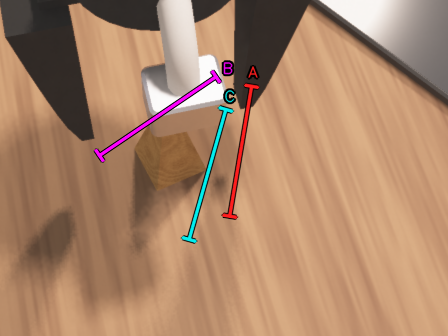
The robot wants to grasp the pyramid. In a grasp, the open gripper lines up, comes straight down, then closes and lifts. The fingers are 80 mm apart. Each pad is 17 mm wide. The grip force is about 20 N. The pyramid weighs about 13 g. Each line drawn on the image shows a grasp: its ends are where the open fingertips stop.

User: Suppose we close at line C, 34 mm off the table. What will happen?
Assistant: The fingers miss it, and close on air.
